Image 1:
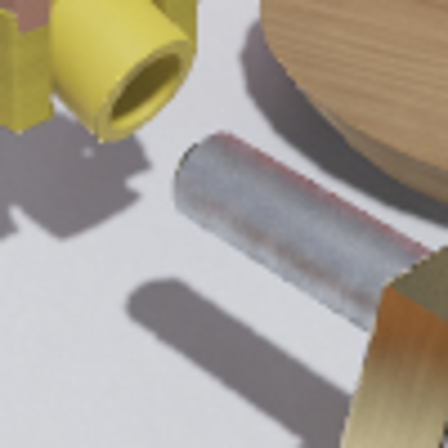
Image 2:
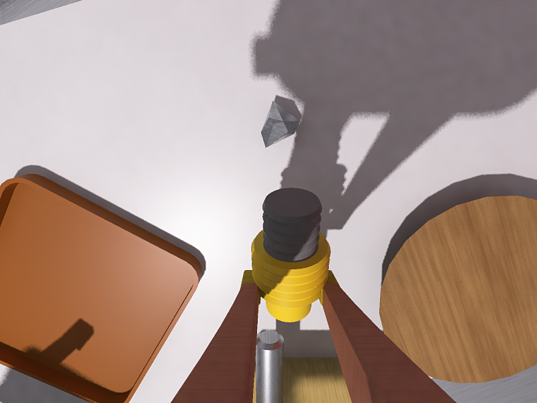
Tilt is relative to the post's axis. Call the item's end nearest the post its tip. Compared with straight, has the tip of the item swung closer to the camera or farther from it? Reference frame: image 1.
farther

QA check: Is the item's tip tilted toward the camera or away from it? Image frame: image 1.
The tip is tilted 10° away from the camera.

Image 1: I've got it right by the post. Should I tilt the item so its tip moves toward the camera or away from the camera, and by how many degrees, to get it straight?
Tip toward the camera, 10°

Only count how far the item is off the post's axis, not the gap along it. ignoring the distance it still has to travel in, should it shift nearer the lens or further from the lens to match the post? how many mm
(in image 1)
nearer the lens, 6.5 mm

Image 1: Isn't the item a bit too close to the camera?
No

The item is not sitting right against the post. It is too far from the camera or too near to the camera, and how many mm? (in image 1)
Too far from the camera, by 6.5 mm.

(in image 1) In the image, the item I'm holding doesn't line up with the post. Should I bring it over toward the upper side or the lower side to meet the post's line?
lower

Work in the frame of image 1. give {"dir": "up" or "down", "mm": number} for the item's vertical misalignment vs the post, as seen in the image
{"dir": "up", "mm": 5.9}

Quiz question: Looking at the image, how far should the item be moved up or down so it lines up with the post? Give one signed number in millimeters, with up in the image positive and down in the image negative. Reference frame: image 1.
-5.9 mm

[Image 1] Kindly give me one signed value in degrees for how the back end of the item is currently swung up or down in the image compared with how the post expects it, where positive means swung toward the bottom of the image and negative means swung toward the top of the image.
-12°
